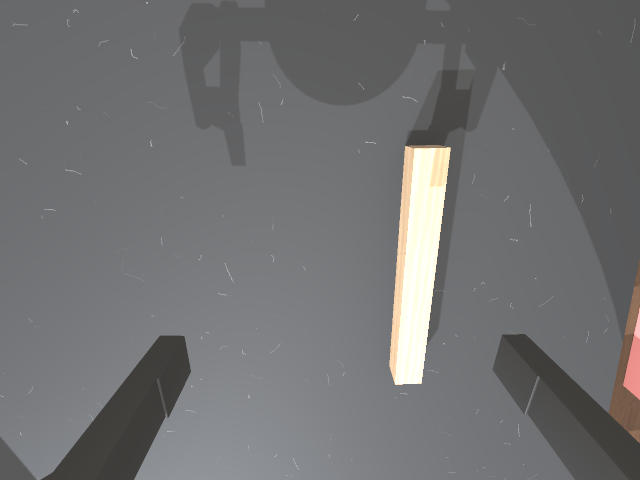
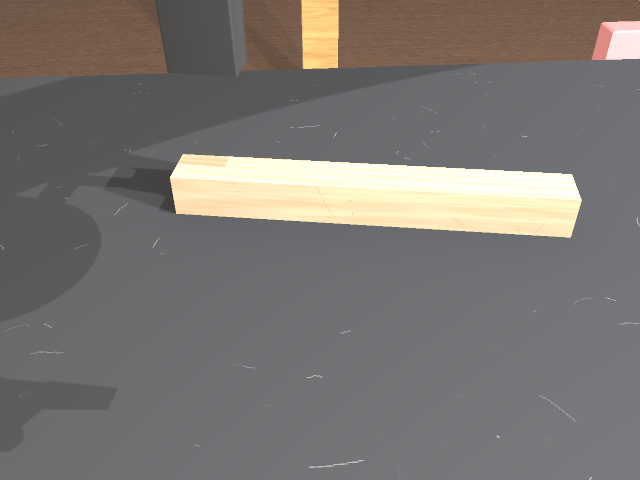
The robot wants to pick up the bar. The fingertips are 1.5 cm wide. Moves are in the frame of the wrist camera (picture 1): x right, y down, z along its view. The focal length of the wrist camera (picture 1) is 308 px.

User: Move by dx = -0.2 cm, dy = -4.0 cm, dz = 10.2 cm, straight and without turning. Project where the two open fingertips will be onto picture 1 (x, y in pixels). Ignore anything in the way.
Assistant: [251, 236] and [406, 236]

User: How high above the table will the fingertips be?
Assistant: 0.6 cm

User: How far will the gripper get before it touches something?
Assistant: About 9.7 cm

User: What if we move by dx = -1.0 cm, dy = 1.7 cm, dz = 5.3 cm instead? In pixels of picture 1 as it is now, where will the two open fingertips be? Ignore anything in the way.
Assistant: [212, 347] and [416, 346]

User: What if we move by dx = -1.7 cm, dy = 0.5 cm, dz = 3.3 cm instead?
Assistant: [181, 337] and [415, 336]
